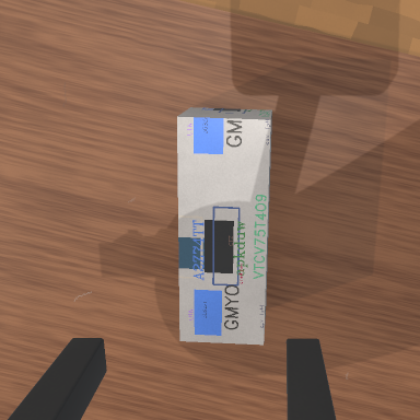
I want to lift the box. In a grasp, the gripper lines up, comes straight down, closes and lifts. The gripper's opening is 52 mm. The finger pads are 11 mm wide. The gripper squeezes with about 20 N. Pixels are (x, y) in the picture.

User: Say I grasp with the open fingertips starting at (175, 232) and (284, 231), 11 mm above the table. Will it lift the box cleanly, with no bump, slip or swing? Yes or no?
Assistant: Yes
